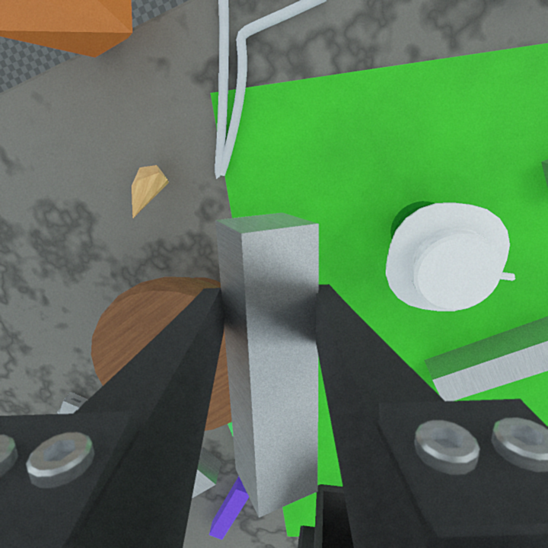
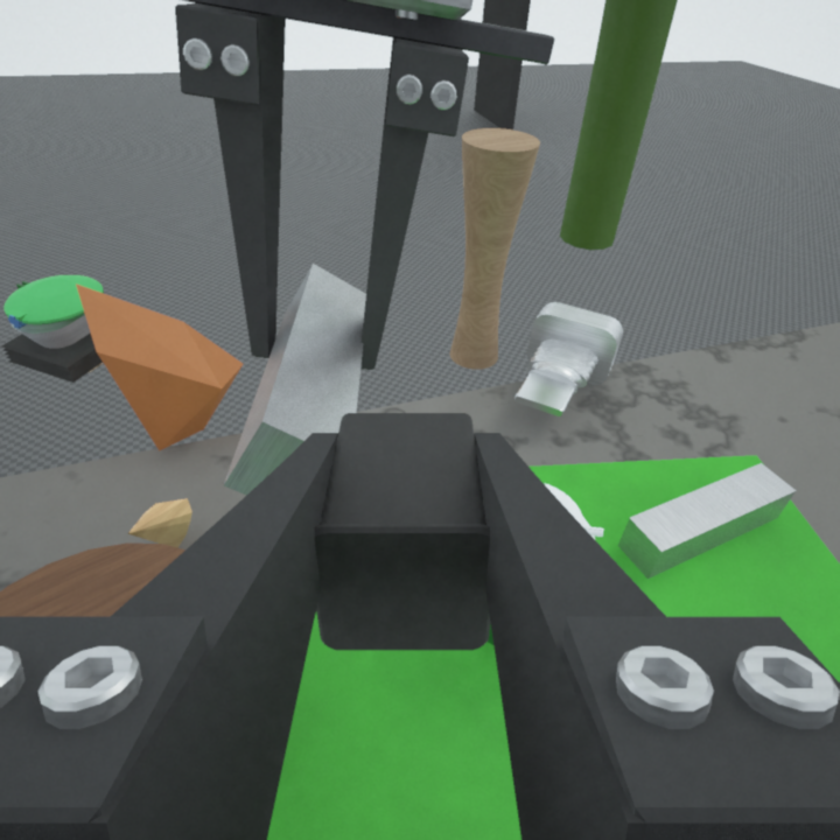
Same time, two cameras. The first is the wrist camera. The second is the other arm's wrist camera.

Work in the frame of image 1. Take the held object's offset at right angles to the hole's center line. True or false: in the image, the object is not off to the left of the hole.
False
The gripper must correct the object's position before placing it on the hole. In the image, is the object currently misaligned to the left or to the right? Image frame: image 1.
To the left
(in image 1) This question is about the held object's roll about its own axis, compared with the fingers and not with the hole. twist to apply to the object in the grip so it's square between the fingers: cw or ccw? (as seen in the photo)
cw
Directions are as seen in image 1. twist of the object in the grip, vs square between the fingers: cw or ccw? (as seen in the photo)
ccw
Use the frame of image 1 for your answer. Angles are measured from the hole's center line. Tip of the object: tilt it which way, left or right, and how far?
1.6° to the left
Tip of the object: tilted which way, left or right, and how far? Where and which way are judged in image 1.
1.6° to the right
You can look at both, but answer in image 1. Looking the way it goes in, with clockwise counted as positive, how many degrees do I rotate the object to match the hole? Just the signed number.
+33.0
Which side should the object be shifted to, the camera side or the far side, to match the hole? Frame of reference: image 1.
The camera side, 7.4 mm.
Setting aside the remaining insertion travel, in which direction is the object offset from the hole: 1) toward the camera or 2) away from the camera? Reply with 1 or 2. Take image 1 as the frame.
2
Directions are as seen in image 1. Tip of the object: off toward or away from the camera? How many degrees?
Away, 2.8°
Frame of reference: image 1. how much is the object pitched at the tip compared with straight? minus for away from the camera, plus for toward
-2.8°
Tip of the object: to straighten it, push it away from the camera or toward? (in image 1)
Toward
